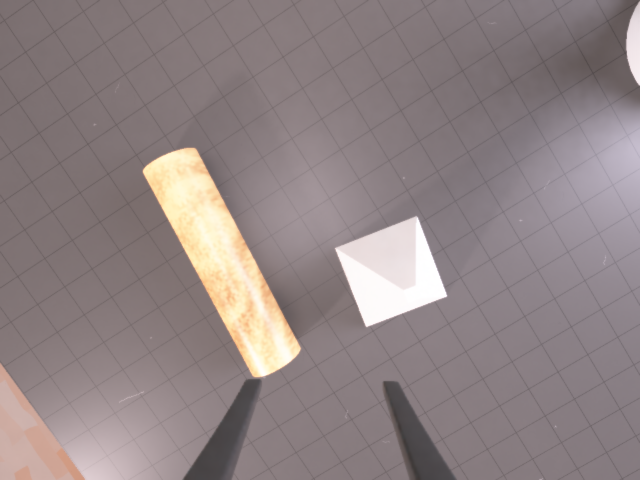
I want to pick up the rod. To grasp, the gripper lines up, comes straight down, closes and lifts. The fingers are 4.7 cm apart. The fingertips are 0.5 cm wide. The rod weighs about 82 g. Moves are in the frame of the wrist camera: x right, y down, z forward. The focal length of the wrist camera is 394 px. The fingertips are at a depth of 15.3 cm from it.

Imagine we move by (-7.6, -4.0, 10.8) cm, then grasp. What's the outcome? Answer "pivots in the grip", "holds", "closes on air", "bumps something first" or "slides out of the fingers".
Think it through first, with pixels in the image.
Open fingertips: (172, 264) and (242, 265)
Their height above the table: 0.8 cm
Way in: a finger hits the rod at (234, 275).
Answer: bumps something first

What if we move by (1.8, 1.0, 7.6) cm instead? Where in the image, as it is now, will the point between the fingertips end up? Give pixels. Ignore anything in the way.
(352, 353)

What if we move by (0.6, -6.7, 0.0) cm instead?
(336, 212)
